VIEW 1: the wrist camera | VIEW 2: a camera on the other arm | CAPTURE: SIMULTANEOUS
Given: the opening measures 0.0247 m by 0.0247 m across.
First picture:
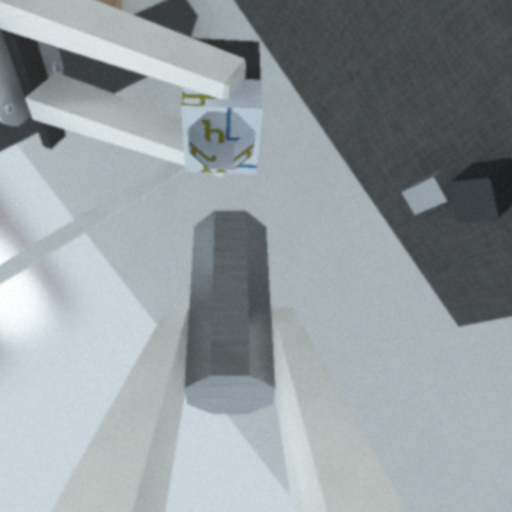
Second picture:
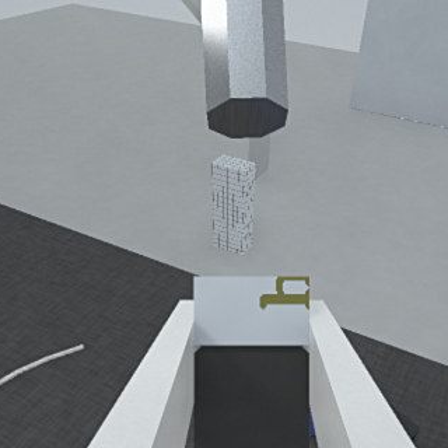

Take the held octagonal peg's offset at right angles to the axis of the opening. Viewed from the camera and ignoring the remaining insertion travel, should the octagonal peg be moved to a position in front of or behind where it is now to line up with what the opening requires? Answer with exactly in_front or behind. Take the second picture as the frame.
in_front

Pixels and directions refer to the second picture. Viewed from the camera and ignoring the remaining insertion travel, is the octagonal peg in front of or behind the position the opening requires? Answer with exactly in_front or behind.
behind

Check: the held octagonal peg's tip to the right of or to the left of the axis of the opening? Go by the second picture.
left

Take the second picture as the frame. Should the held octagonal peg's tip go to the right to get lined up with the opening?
yes

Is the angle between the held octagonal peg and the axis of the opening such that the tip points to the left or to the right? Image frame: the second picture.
right

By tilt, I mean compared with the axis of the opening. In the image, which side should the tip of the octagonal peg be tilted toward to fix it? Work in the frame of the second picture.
Left
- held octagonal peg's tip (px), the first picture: (230, 237)
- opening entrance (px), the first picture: (221, 142)
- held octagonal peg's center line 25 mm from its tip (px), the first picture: (230, 300)
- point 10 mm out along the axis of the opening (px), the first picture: (221, 160)
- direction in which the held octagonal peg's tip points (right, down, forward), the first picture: [-0.01, -0.84, 0.54]
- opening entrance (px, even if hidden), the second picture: (251, 284)
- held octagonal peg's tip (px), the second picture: (247, 119)
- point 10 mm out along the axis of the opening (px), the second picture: (251, 248)
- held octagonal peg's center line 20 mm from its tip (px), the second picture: (243, 50)
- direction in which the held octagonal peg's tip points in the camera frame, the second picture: [0.05, 1.00, -0.02]
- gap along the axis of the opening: 47.4 mm
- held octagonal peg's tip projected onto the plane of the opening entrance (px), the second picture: (247, 286)
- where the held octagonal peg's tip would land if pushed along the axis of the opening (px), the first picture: (230, 139)
